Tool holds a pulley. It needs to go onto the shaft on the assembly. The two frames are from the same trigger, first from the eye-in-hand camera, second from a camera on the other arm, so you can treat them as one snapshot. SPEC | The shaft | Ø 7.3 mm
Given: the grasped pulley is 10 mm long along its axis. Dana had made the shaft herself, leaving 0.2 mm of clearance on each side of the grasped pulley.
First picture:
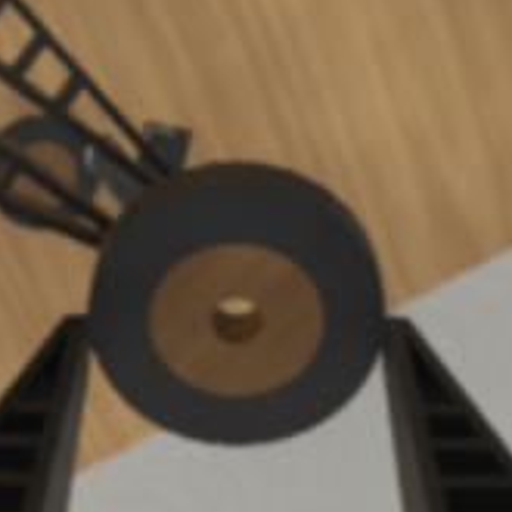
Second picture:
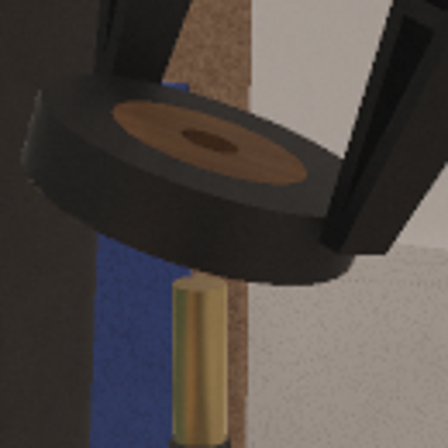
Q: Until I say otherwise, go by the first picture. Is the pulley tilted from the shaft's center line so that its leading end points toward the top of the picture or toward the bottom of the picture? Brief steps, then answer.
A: Leading end at [236, 292]
10 mm back along its center line: [236, 323]
If it were straight, that would be at [254, 311]
The difference has a component of 11.4 px toward the bottom of the picture
At about 6.3 px/mm, that's 11.4 / 6.3 = 1.8 mm
Its rear end leans asin(1.8 / 10) = 10° that way, so its leading end points toward the top of the picture
Answer: up
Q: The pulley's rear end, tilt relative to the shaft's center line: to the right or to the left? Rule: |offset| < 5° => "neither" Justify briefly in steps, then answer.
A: Leading end at [236, 292]
10 mm back along its center line: [236, 323]
If it were straight, that would be at [254, 311]
The difference has a component of 16.8 px to the left
At about 6.43 px/mm, that's 16.8 / 6.43 = 2.6 mm
Its rear end leans asin(2.6 / 10) = 15° that way, so its leading end points to the right
Answer: left
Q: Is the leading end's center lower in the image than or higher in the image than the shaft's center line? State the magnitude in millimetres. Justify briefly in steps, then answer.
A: Leading end at [236, 292], shaft at [211, 280]
Gap along the axis ≈ 9.6 mm
Pushed straight on, it lands at [221, 274]
Its miss has a component of 4.6 px toward the top of the picture
Scale that way ≈ 5.87 px/mm
Offset = 4.6 / 5.87 = 0.8 mm
Answer: higher, 0.8 mm
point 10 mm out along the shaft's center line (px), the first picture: [227, 298]
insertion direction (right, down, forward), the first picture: [-0.25, -0.30, 0.92]
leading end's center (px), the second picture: [187, 210]
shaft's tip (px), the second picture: [199, 283]
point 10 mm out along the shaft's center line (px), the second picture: [199, 208]
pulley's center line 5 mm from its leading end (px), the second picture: [199, 174]
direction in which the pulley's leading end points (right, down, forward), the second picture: [-0.30, 0.85, 0.43]
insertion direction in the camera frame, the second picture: [0.00, 0.93, 0.36]
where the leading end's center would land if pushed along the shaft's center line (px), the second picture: [187, 282]
